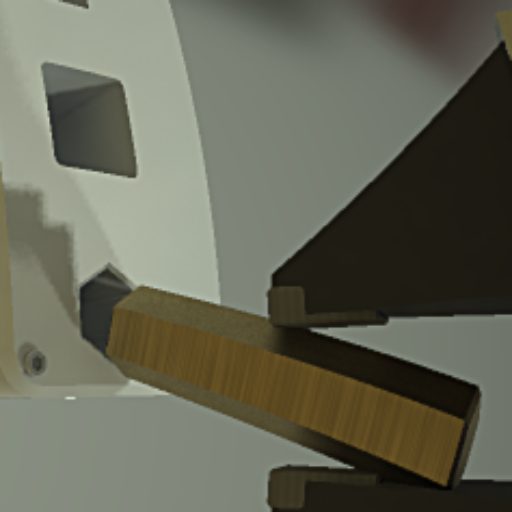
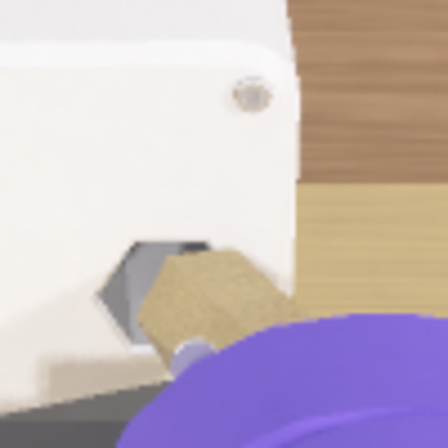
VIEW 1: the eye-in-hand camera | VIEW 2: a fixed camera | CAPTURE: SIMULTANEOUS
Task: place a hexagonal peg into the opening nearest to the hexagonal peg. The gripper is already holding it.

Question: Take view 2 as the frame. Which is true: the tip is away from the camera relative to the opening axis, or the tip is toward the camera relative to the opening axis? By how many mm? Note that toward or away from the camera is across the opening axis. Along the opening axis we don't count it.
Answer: Toward, 0.6 mm

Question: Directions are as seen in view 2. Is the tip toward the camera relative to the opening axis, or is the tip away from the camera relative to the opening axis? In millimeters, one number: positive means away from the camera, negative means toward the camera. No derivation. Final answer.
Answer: -0.6

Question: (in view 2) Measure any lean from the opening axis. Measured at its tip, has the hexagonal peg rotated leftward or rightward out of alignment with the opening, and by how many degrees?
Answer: Leftward, 18°

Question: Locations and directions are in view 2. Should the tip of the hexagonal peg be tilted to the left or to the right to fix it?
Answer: The tip should be tilted to the right.

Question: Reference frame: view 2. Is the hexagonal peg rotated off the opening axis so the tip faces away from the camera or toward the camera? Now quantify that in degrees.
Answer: Away, 11°

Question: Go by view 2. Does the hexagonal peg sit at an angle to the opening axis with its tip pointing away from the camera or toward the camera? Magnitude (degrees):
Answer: Away, 11°

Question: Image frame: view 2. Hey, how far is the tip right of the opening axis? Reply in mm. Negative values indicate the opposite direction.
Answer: 3.2

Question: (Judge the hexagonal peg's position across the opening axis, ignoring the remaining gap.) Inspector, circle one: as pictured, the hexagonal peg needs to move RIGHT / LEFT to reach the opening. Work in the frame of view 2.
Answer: Left

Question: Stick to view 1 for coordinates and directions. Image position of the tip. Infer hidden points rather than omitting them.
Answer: [129, 330]

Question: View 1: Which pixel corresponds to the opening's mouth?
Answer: [112, 313]

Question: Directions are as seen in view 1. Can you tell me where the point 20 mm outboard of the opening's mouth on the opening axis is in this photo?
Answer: [193, 300]

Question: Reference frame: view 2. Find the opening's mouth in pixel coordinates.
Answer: [168, 297]

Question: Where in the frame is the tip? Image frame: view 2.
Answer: [198, 306]

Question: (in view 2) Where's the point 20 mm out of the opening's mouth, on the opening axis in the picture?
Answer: [178, 399]

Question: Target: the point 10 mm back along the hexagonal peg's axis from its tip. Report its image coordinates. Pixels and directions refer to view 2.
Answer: [230, 337]

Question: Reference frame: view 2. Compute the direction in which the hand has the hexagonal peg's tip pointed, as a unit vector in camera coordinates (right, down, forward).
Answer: [-0.38, -0.23, 0.90]

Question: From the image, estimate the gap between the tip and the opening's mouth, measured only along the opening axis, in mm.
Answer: 3.4 mm

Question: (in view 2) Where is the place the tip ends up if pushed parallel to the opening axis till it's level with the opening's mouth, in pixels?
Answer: [197, 290]

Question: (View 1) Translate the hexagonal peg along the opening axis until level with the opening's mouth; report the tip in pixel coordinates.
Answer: [117, 331]

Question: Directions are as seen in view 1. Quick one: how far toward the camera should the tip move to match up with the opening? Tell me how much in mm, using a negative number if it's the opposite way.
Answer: 0.5

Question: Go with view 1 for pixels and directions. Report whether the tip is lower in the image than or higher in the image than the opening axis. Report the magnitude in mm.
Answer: Lower, 3.3 mm
